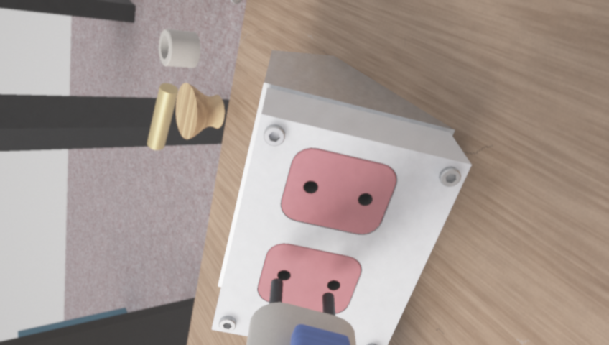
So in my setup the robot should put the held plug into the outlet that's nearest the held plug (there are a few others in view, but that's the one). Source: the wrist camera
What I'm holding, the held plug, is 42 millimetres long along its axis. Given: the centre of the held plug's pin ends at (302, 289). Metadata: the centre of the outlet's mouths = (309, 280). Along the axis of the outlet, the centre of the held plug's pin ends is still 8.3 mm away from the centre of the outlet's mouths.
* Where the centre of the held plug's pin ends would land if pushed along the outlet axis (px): (302, 273)
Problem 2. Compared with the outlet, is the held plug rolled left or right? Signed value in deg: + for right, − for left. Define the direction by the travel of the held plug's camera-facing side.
5
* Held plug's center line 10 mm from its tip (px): (302, 309)
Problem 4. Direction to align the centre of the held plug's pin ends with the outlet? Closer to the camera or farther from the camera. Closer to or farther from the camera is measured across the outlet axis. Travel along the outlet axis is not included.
Farther
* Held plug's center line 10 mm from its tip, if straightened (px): (302, 309)
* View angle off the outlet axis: 40°
